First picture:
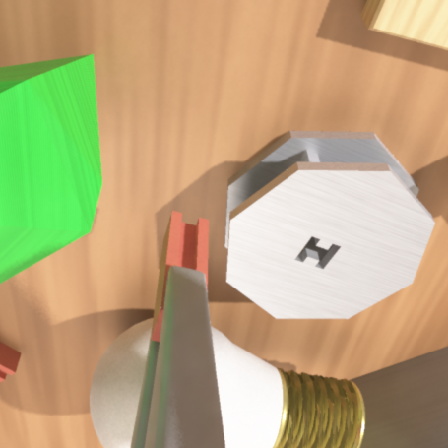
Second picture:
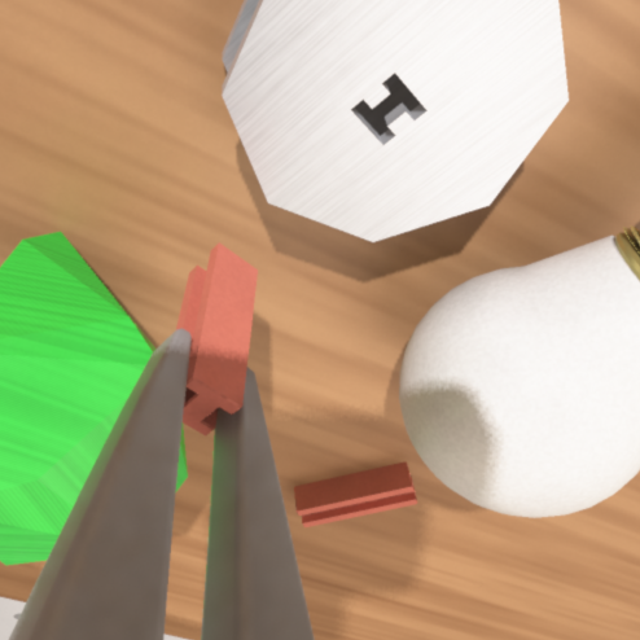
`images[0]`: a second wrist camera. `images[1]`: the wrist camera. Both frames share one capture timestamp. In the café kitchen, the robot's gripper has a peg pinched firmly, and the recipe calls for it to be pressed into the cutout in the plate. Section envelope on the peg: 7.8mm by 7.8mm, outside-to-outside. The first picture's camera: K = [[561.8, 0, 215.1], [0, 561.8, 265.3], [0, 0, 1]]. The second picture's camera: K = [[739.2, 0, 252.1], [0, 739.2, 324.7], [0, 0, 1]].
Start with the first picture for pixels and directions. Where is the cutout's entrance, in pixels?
(317, 253)
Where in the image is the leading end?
(185, 229)
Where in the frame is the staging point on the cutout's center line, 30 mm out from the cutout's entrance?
(339, 354)
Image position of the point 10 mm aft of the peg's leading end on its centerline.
(183, 258)
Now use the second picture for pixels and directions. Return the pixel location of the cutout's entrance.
(389, 110)
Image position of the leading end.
(223, 270)
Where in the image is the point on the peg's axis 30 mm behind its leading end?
(199, 408)
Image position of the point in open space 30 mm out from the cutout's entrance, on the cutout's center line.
(431, 224)
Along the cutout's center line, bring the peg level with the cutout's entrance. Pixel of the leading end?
(223, 242)
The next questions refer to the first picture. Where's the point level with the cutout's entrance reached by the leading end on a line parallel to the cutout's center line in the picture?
(186, 207)
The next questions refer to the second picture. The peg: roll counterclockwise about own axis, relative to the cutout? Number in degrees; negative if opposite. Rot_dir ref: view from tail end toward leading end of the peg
7
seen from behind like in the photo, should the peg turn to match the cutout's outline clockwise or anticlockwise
clockwise
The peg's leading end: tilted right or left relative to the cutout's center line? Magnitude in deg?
right, 5°
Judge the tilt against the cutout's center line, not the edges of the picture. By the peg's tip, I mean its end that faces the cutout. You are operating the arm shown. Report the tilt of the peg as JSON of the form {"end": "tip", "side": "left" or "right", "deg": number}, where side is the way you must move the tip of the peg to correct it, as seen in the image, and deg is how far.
{"end": "tip", "side": "left", "deg": 5}
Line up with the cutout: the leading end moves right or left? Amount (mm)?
right, 28.4 mm
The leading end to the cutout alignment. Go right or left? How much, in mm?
right, 28.4 mm
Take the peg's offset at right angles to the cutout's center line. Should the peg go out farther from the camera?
No
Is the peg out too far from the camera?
Yes
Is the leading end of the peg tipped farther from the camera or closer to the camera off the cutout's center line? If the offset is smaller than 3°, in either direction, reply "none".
none
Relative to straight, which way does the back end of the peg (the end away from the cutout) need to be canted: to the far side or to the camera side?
Far side
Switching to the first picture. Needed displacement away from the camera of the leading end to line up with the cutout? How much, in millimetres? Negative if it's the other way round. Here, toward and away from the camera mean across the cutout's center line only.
18.0
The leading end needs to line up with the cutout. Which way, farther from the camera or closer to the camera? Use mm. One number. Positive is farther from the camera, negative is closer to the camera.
18.0
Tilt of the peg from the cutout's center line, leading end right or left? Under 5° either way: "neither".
neither
